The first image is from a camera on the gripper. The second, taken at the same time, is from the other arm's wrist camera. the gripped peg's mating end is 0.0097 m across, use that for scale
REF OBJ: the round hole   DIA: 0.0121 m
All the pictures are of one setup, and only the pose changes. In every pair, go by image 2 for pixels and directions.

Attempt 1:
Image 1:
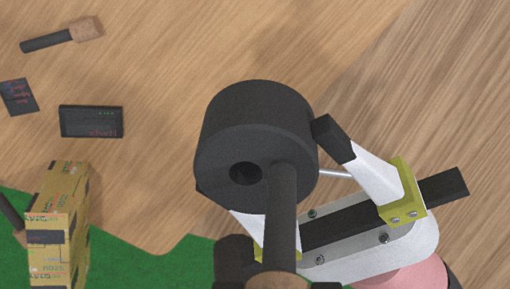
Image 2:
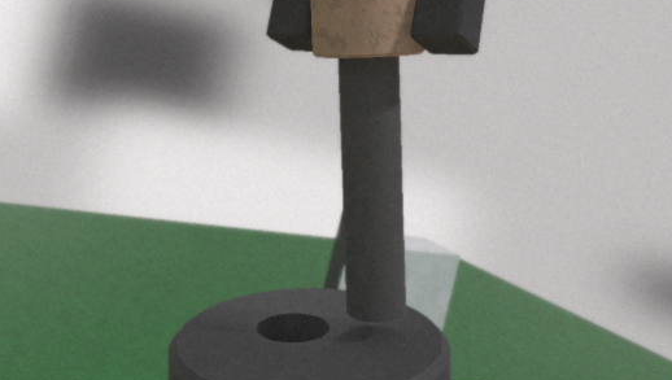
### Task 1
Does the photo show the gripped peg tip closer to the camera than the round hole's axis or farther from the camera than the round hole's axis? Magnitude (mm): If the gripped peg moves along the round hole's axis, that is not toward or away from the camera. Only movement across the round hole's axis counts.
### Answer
Closer, 2 mm
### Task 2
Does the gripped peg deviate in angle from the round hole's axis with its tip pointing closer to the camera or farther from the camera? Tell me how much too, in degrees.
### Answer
Farther, 1°
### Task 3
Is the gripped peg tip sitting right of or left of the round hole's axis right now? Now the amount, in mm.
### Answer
Right, 14 mm
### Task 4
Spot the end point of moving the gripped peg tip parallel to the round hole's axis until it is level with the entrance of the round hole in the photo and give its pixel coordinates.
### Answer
(376, 333)
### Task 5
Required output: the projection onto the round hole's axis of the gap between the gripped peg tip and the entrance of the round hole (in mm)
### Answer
4 mm

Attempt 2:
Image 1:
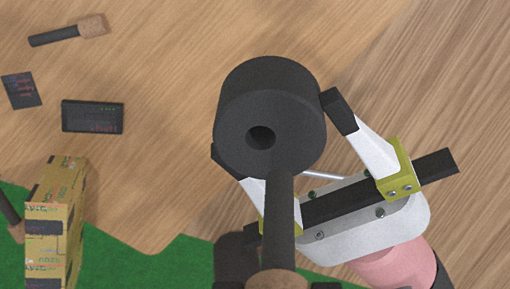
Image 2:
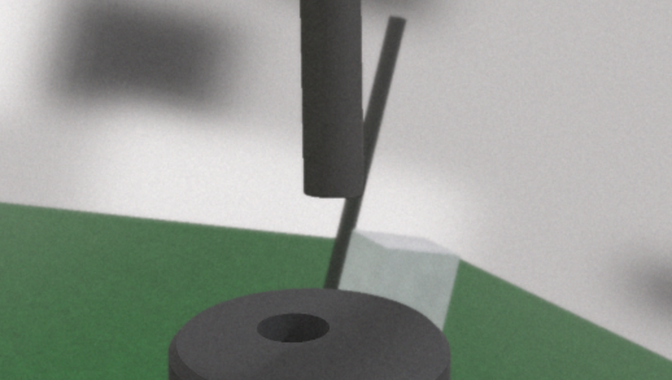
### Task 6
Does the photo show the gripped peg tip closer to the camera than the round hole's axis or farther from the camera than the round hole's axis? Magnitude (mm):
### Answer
Closer, 3 mm
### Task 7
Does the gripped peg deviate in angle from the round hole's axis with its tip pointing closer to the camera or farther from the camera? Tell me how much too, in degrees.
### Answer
0°
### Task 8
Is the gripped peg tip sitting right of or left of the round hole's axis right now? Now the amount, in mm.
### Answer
Right, 7 mm
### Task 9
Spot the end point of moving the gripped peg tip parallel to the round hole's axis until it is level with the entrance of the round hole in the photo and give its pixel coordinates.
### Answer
(333, 335)
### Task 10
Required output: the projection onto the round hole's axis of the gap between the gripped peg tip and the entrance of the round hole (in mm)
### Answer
23 mm
